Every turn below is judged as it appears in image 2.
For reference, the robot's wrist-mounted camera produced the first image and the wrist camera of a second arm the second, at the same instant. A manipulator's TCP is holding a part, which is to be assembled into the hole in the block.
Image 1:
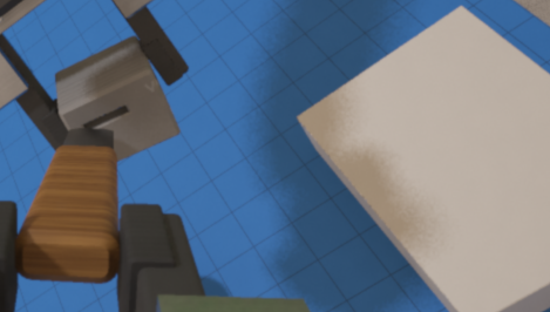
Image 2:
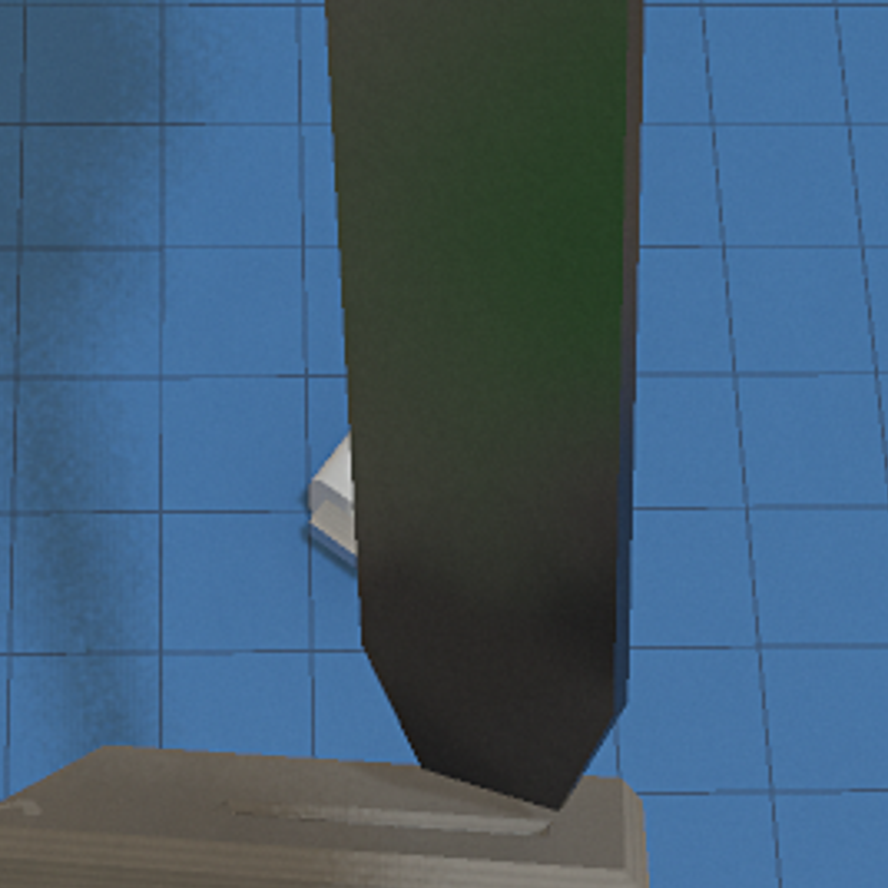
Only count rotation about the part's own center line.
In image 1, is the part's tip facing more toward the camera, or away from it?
away
